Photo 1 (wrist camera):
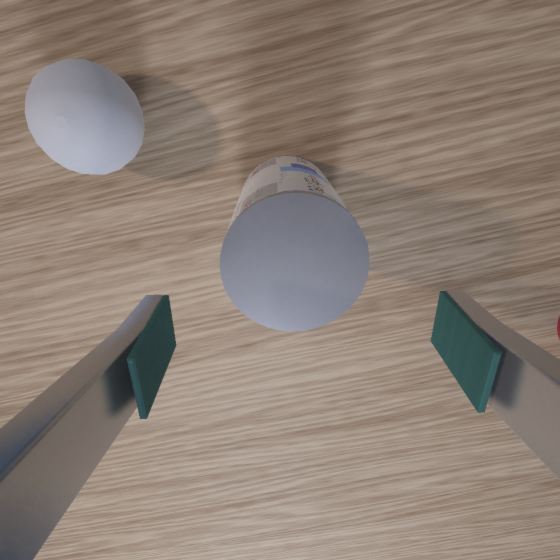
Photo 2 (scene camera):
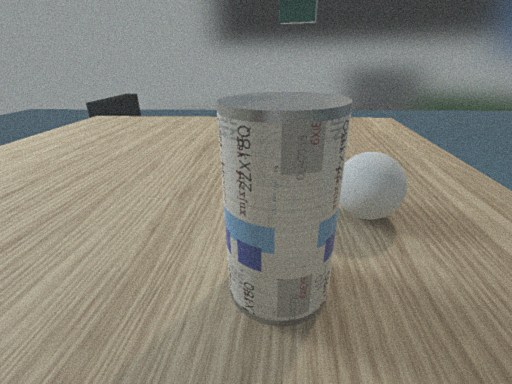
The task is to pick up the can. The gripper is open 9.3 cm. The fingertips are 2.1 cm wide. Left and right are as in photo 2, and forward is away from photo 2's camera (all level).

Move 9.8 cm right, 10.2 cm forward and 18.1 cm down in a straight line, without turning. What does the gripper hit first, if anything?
The can
